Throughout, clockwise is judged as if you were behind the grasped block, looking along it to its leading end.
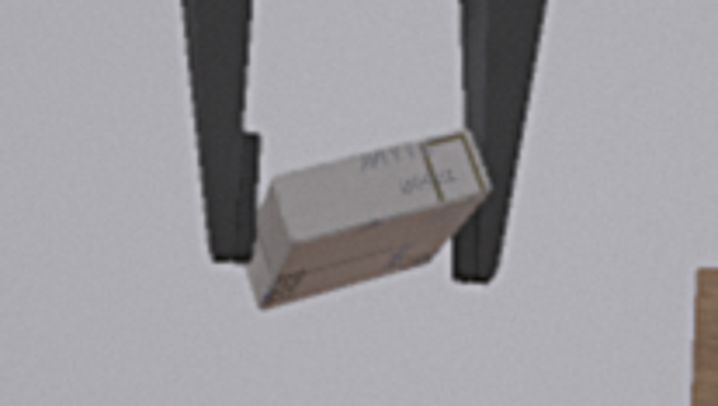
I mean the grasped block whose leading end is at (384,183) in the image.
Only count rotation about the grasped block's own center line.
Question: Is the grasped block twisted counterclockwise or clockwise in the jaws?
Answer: Clockwise
